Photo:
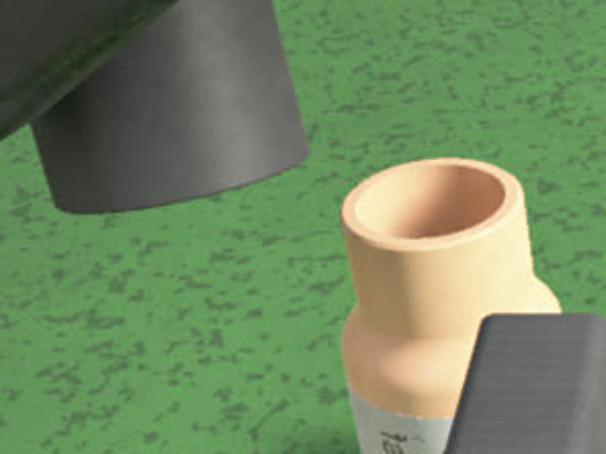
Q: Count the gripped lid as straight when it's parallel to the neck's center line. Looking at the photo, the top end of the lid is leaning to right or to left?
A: left

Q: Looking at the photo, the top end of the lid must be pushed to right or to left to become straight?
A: right

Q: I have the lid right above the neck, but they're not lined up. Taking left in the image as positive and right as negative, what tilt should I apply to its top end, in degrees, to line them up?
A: -2°

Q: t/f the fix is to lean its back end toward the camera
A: true

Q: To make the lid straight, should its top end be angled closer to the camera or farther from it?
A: It should be angled closer to the camera.

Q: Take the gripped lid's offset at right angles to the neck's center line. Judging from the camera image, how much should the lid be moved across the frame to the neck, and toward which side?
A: 24.2 mm toward the right

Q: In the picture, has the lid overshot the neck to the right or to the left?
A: It has overshot to the left.

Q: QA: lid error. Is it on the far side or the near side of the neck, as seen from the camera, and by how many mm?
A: Near side, 4.4 mm

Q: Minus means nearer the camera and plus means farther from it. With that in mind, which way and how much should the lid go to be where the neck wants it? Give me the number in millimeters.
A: +4.4 mm

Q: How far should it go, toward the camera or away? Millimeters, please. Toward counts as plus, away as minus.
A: -4.4 mm
